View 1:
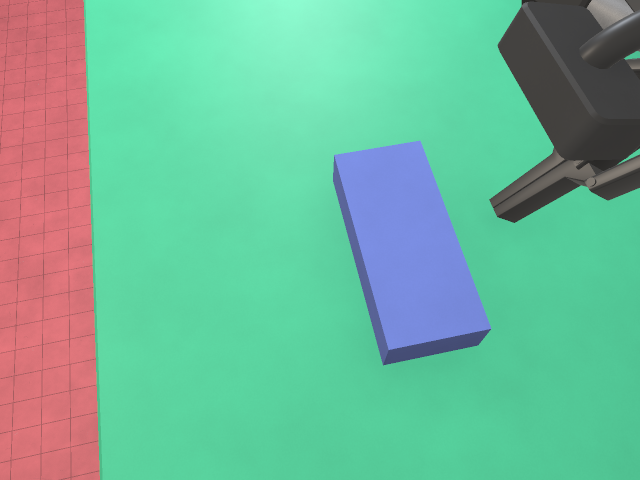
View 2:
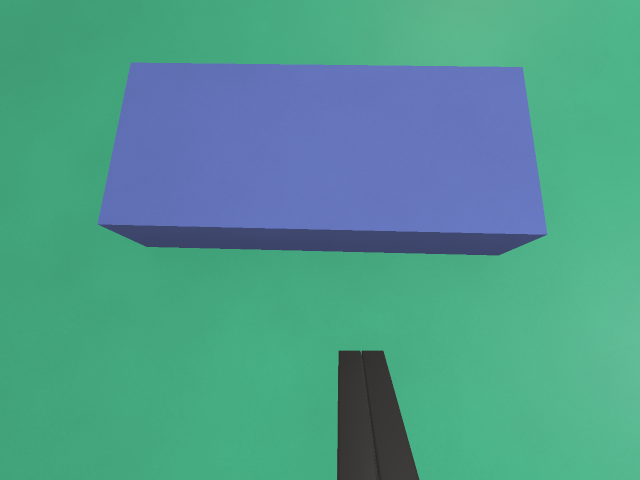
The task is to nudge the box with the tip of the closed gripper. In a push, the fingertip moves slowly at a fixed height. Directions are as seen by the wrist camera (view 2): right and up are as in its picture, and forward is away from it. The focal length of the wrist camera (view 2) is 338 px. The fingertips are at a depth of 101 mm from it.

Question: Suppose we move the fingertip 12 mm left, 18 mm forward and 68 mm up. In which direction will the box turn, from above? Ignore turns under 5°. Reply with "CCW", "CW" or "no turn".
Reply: no turn
